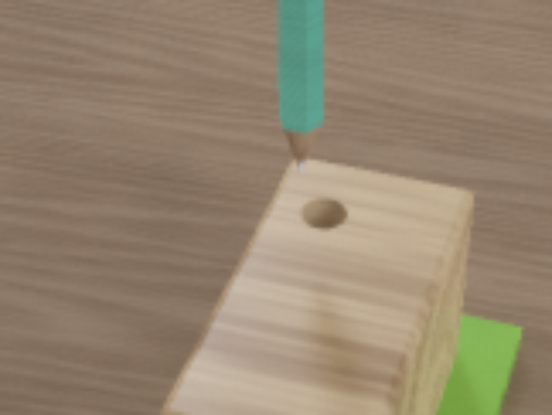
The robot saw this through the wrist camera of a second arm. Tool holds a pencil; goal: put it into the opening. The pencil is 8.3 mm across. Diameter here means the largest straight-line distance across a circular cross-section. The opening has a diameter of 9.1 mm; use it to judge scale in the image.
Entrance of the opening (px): [324, 213]
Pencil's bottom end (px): [301, 170]
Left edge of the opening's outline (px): [300, 213]
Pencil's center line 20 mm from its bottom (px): [300, 80]
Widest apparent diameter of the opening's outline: 47 px
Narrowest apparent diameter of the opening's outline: 30 px
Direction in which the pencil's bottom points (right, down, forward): [0.00, 0.69, 0.72]
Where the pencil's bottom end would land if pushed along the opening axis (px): [301, 226]

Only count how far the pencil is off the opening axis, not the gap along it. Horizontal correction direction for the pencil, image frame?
right

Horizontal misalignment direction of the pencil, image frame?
left

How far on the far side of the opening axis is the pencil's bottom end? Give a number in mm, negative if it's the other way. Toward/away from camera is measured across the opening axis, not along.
-3.9
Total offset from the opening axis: 5.9 mm
